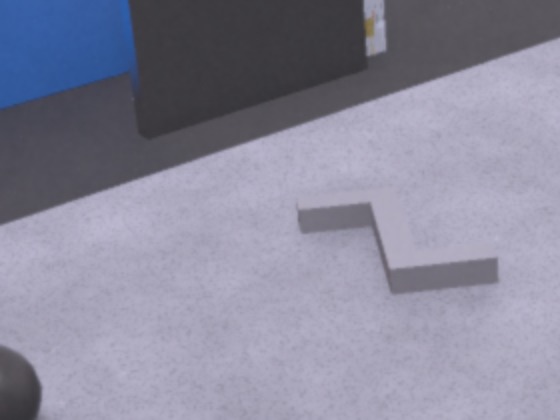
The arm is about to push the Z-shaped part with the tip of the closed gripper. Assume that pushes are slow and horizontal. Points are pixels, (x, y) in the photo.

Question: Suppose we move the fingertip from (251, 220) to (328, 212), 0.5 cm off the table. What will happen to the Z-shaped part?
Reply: It slides, and turns clockwise by about 15° (seen from above).
